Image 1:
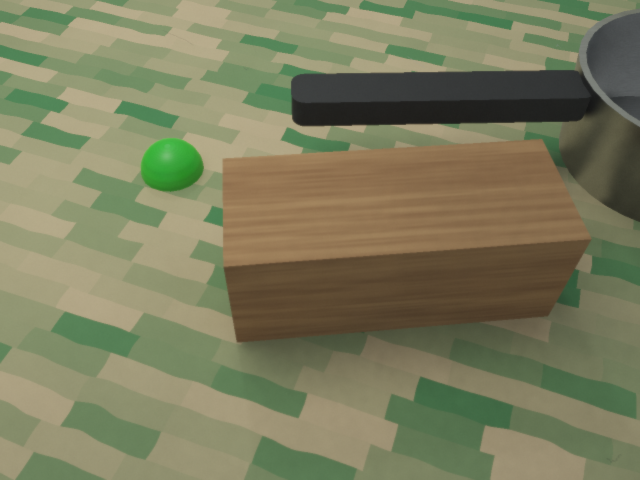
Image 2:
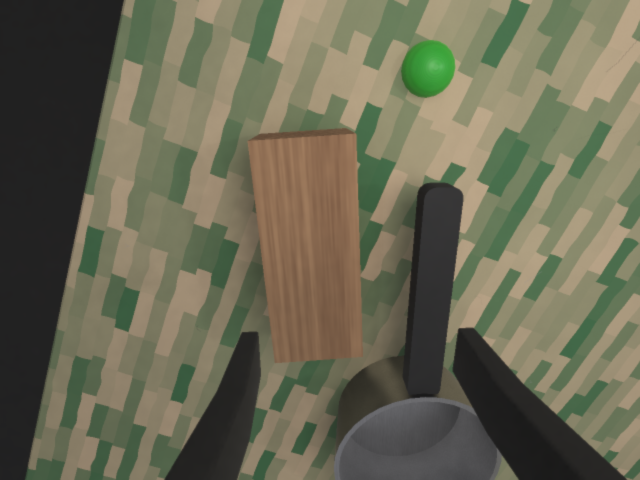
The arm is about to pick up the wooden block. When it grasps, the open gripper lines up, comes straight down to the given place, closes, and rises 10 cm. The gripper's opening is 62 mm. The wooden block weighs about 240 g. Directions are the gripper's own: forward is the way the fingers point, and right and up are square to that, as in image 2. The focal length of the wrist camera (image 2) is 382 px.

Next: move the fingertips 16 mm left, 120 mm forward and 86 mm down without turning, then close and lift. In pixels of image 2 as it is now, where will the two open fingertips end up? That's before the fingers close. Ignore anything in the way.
(263, 352) and (354, 350)

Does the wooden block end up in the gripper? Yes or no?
No
